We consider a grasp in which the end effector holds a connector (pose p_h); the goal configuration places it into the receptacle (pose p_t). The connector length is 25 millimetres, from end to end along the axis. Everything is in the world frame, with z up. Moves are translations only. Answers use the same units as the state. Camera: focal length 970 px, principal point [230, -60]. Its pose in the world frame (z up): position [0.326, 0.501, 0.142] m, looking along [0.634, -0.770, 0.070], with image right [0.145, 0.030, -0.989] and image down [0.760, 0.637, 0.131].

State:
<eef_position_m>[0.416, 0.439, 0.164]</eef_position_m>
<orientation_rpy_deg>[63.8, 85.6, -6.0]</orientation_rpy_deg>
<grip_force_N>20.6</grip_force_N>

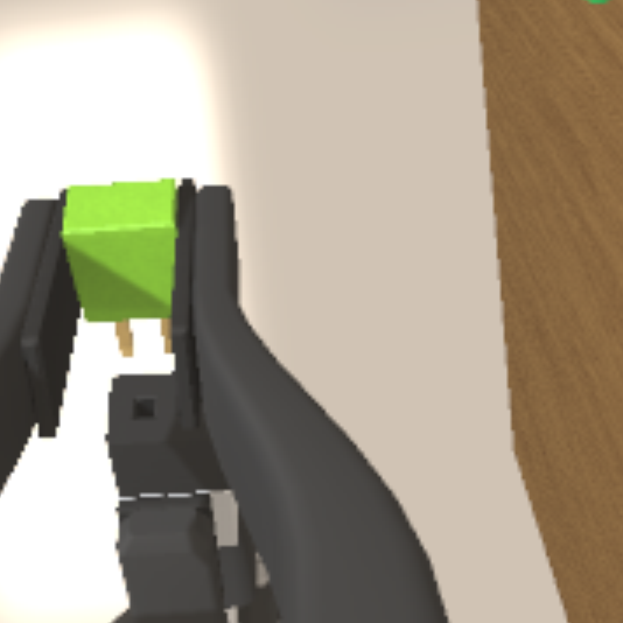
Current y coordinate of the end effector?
0.439
